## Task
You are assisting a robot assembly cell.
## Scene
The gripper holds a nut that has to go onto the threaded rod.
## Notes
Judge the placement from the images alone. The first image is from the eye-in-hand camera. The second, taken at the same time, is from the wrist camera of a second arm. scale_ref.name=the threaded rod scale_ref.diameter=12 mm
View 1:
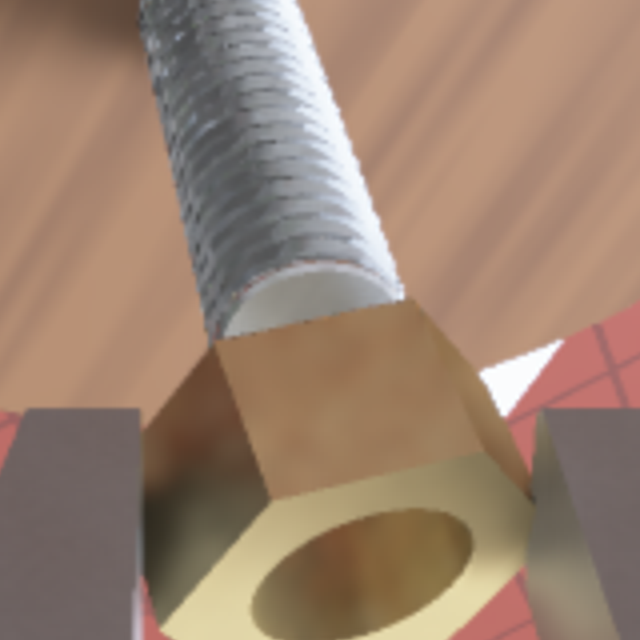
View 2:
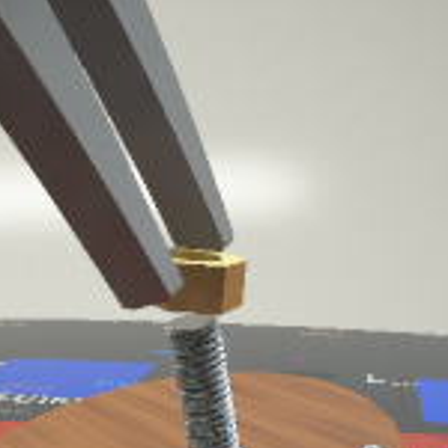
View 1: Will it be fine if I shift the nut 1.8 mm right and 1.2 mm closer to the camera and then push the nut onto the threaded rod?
Not yet. Swing the nut's tail end 5° left and 14° closer to the camera, pivoting on its leading end. Then make that move, and slide it straight on.
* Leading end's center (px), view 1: (301, 421)
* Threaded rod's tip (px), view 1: (313, 345)
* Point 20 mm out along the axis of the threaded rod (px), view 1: (391, 612)
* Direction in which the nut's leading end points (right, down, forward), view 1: [-0.27, -0.66, 0.70]
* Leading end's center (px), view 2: (190, 303)
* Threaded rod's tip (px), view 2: (190, 320)
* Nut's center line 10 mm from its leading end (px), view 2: (193, 256)
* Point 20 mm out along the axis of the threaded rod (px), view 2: (173, 231)
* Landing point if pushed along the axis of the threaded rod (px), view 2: (194, 322)
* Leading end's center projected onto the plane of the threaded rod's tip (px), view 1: (287, 368)
